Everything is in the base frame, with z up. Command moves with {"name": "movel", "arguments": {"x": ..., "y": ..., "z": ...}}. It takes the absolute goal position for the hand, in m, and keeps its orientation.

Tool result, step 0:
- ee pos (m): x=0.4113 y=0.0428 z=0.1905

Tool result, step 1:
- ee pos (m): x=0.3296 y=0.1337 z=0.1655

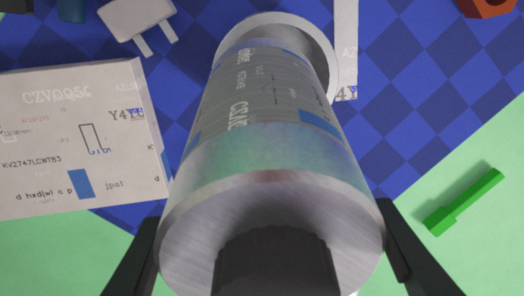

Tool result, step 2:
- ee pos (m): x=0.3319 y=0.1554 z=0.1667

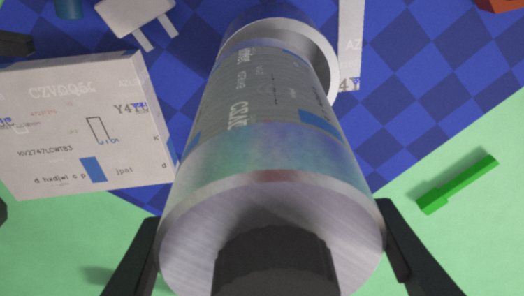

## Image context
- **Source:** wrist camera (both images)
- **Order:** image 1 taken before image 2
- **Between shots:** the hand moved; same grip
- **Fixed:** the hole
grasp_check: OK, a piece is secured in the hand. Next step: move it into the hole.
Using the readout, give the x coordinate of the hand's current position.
0.3319
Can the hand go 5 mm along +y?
{"name": "movel", "arguments": {"x": 0.3319, "y": 0.1604, "z": 0.1667}}
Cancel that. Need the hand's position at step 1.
x=0.3296 y=0.1337 z=0.1655
